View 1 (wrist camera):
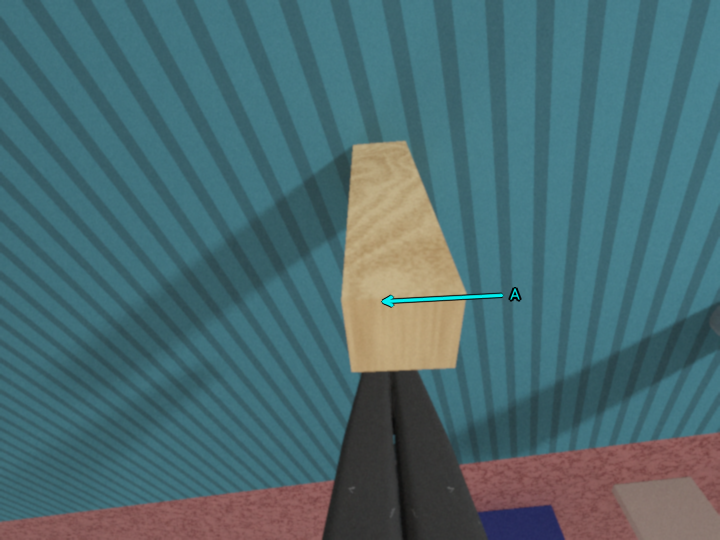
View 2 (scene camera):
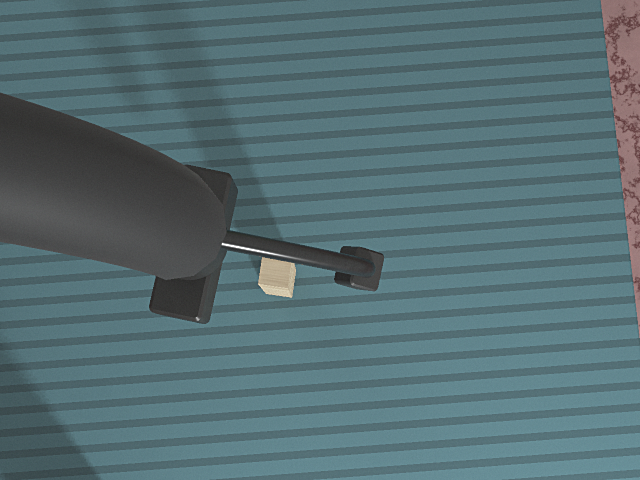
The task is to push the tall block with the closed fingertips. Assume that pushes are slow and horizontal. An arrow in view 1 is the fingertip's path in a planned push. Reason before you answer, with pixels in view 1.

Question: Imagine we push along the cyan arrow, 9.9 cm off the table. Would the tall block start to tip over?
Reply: Center of mass: [387, 219]
Path: [501, 295] to [383, 301]
The push is 9.9 cm up, and the edge of the base is 1.4 cm past the center of mass.
Tipping takes table friction over about 0.1, and most tables have more.
Answer: Yes.
